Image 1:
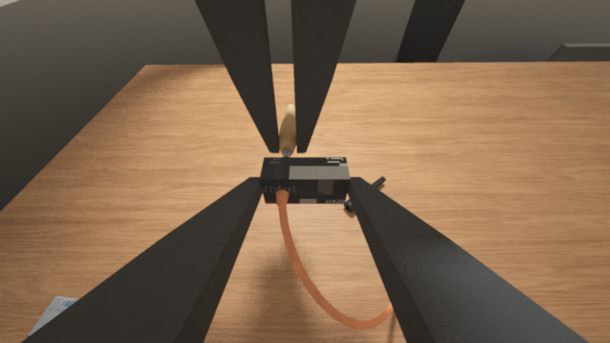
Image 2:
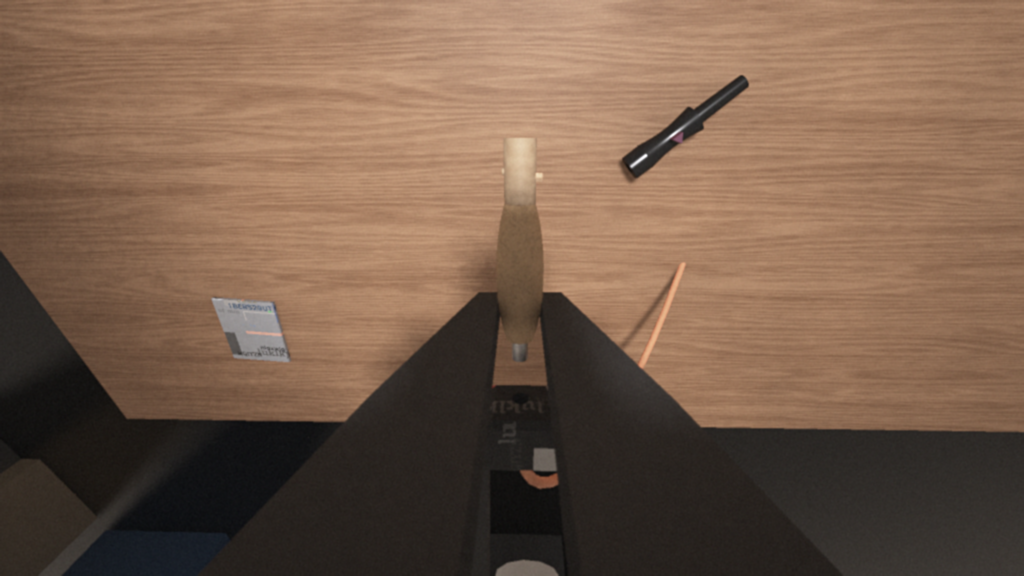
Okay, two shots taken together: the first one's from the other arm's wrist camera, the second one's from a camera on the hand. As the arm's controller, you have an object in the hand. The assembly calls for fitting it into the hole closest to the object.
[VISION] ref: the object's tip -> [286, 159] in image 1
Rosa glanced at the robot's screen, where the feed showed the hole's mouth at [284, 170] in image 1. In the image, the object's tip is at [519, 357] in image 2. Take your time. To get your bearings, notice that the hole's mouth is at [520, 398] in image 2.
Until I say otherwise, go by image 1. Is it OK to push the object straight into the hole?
Not yet. Shift the object 0.003 m toward the camera. Then push it straight in.
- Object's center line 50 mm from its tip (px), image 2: [520, 173]
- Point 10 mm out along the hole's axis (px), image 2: [520, 369]
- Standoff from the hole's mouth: 0.012 m
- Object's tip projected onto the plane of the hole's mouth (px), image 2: [519, 391]
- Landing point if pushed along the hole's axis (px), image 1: [284, 174]
